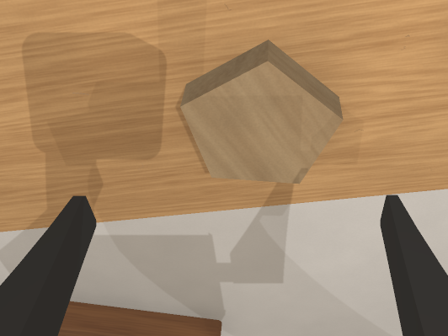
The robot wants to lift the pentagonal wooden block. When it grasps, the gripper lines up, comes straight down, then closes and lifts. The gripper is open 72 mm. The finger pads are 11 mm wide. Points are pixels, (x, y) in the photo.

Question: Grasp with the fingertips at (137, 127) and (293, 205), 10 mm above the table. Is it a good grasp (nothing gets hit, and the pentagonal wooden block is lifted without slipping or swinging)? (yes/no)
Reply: no
